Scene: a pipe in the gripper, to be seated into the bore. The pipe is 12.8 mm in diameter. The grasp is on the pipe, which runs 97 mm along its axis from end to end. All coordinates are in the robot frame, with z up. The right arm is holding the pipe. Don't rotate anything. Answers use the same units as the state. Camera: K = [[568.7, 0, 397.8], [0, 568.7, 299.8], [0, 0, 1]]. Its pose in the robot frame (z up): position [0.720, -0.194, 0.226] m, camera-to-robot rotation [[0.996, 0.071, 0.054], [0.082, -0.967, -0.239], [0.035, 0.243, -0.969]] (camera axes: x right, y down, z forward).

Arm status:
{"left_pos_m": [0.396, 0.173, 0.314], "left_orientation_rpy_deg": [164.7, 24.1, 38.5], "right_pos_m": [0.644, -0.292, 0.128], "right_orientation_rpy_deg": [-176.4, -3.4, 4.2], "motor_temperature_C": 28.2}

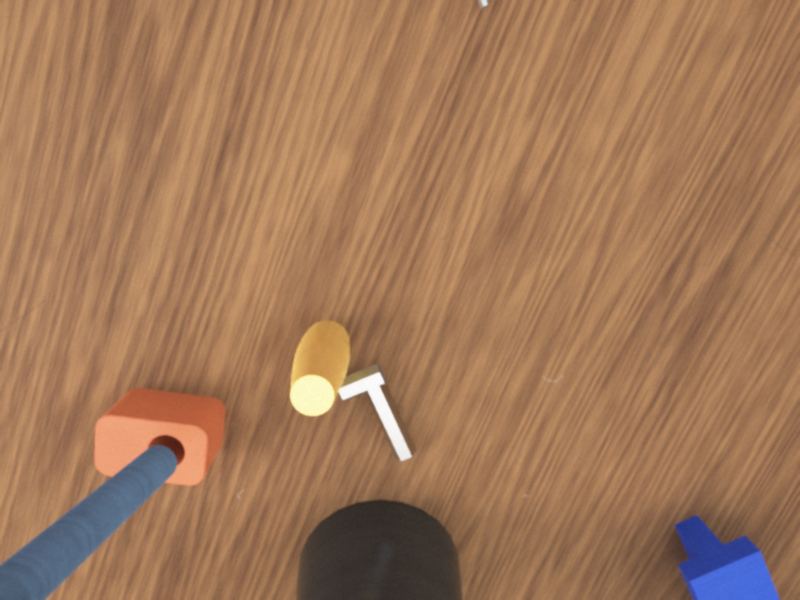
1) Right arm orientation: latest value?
[-176.4, -3.4, 4.2]

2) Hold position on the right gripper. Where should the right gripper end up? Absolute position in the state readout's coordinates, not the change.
[0.644, -0.292, 0.128]
